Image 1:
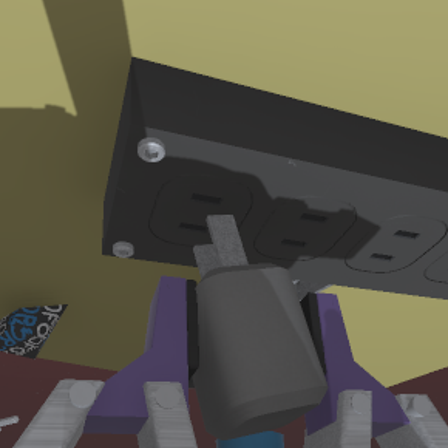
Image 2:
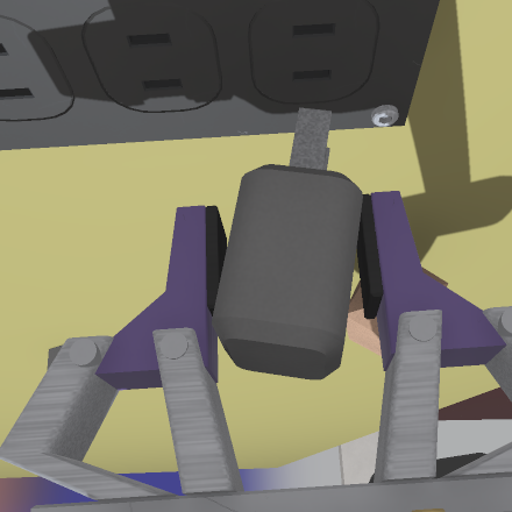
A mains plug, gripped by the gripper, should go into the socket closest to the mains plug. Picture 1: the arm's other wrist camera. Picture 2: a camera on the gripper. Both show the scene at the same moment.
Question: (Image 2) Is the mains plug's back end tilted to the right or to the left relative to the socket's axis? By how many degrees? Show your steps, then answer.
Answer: Leading end at (315, 129)
30 mm back along its center line: (293, 264)
If it were straight, that would be at (328, 265)
The difference has a component of 35.0 px to the left
At about 5.38 px/mm, that's 35.0 / 5.38 = 6.5 mm
Its back end leans asin(6.5 / 30) = 13° that way, so its leading end points to the right
Final answer: Left, 13 degrees
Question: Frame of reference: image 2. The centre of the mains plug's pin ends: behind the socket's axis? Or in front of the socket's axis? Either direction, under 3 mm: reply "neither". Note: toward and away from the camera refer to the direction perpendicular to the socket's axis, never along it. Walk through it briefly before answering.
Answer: Image 2: leading end at (315, 129), socket at (312, 54)
Image 1: leading end at (211, 231), socket at (199, 214)
Let g be the gap along the axis, d the offset away from image 2's camera, and s the offset to the right in image 2
s ≈ -0.9 mm
In image 2 it looks 14.4 mm out along the axis: 0.76 g + 0.65 d = 14.4
In image 1 it looks 4.0 mm out along the axis: 0.81 g - 0.58 d - 0.12 s = 4.0
Solving: g = 11.2 mm, d = 9.0 mm
Final answer: Behind
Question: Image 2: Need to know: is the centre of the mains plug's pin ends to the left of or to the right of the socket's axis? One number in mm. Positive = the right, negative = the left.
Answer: -0.9
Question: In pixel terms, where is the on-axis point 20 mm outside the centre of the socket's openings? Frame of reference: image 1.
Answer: (202, 280)
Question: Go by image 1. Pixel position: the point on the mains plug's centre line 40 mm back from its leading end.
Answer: (257, 385)
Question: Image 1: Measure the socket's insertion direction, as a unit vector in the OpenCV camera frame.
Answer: [-0.06, -0.93, 0.37]
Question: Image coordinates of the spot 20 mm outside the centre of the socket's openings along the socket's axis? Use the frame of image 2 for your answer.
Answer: (321, 140)
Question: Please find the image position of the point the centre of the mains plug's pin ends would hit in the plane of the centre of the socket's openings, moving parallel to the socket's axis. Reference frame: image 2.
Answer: (311, 84)
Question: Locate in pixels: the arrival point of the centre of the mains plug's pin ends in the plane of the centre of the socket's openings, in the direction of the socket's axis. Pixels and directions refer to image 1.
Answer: (209, 193)
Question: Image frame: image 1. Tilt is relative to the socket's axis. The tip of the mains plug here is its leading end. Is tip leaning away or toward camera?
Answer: toward
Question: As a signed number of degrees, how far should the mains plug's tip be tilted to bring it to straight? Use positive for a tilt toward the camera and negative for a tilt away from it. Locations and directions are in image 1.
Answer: -4°
